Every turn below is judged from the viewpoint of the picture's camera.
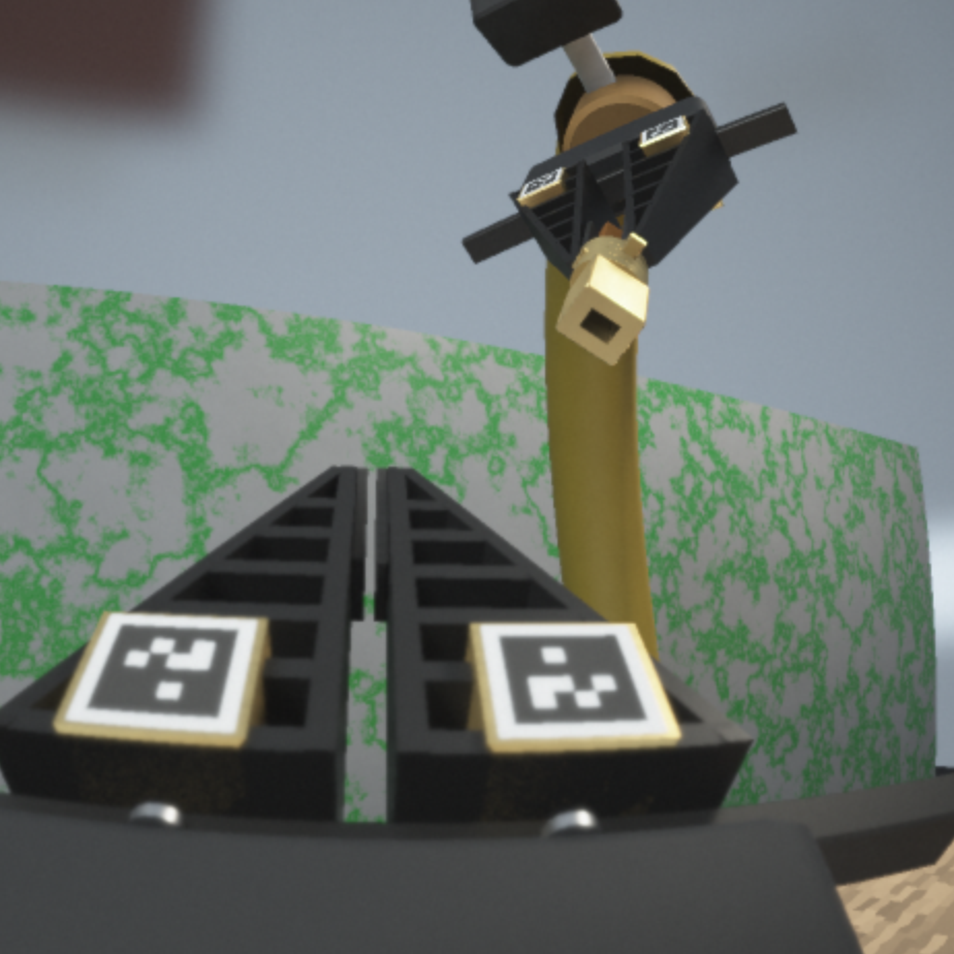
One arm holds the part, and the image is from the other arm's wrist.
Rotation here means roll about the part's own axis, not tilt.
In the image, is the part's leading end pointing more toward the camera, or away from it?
toward
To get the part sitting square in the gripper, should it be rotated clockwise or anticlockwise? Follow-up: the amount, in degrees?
clockwise, 32°
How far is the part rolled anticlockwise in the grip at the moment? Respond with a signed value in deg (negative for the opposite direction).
+32
